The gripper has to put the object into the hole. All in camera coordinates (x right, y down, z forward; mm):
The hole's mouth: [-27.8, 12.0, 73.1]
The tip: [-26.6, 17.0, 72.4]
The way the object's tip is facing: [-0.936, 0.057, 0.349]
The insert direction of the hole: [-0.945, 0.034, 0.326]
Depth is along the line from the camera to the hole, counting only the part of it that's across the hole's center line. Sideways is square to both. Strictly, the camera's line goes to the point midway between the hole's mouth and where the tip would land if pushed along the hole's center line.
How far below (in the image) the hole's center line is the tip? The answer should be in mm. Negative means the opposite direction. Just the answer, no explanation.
5.0

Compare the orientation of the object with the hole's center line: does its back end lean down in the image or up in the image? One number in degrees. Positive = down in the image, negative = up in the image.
-1

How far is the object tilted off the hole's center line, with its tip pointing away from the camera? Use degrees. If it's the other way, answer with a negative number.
2
